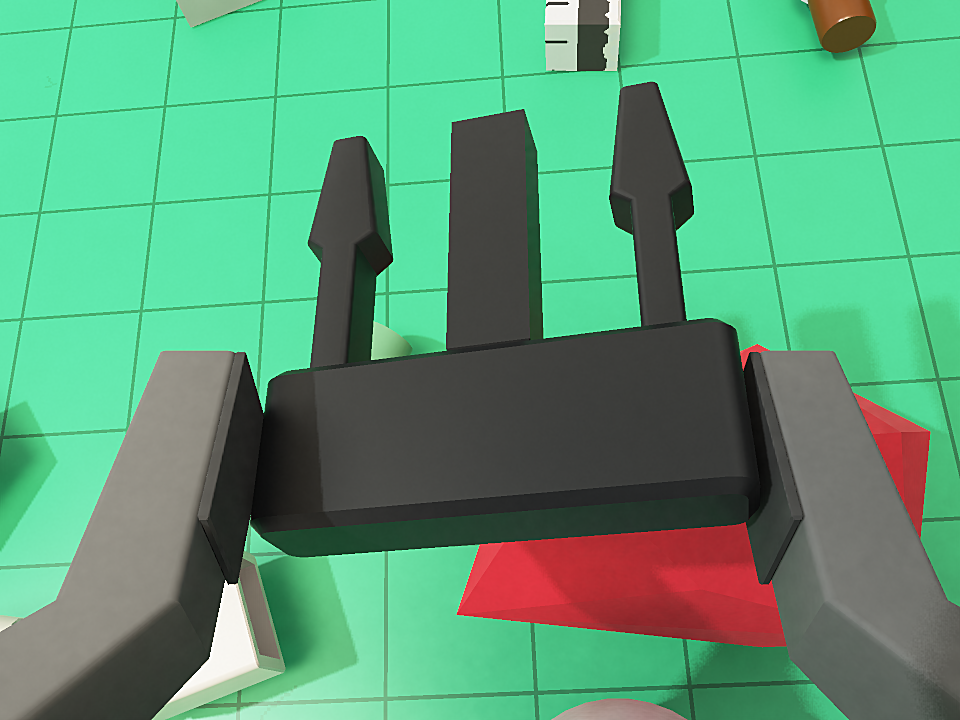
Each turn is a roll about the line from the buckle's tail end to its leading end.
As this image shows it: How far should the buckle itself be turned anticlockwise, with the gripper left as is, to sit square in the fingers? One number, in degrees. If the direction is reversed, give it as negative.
-15
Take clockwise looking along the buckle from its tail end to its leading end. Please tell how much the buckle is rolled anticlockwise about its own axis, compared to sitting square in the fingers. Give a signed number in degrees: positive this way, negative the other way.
15
